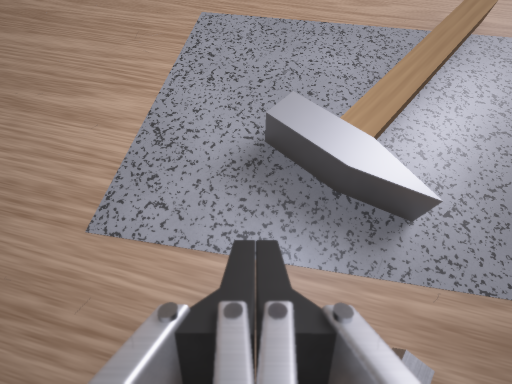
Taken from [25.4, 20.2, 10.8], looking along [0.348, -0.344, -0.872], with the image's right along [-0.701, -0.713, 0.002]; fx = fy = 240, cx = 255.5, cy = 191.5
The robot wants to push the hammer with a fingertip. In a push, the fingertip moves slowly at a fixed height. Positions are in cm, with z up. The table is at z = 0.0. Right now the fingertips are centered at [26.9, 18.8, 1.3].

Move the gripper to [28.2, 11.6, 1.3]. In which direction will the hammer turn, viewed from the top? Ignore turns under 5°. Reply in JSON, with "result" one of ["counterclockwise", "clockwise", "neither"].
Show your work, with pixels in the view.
The push goes from [255, 266] to [338, 145].
In the view, it goes mostly up.
The center of mass is at [346, 134]. Projected to the push's height, it's at [348, 130].
The push's line passes through the center of mass.
Pushing up, through the center of mass, slides it with almost no turn.
Answer: {"result": "neither"}
